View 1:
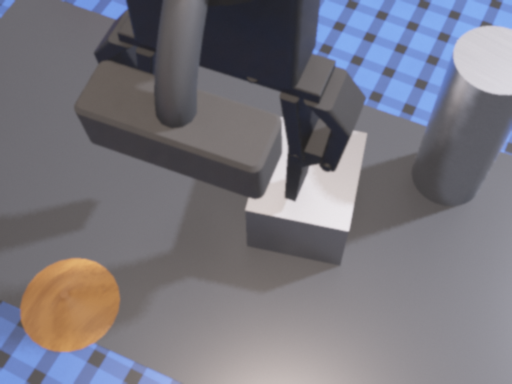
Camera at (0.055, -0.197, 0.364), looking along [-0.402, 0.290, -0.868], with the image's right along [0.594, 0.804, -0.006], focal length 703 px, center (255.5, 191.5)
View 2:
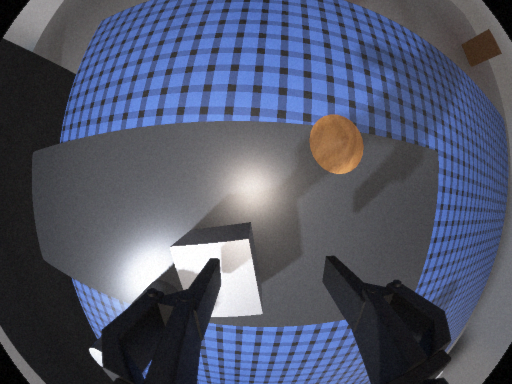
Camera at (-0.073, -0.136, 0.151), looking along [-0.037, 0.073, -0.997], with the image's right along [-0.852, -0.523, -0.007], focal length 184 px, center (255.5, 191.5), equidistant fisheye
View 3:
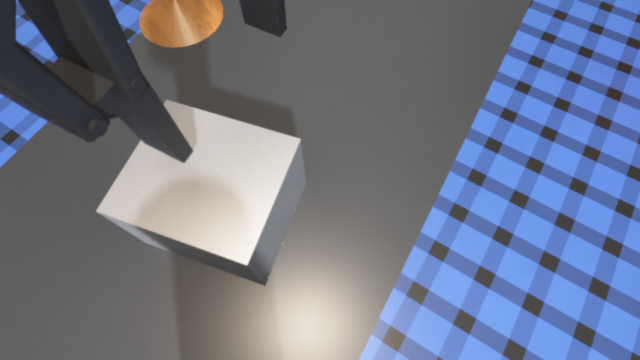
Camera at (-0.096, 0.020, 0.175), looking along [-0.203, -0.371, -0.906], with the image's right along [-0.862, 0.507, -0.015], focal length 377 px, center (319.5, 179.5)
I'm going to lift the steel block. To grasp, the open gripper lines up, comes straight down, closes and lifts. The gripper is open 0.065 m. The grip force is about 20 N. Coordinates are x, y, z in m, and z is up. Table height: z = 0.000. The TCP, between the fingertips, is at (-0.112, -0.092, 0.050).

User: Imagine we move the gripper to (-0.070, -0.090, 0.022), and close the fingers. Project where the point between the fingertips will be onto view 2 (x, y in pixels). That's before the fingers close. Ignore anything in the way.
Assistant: (220, 228)

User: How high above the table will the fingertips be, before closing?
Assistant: 0.022 m

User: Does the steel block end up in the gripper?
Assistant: No.

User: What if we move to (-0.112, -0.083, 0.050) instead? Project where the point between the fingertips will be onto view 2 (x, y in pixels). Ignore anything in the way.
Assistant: (265, 282)

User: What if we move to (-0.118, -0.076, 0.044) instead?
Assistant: (267, 289)

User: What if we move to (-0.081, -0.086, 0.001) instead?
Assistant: (234, 232)

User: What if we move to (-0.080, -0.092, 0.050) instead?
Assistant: (227, 247)
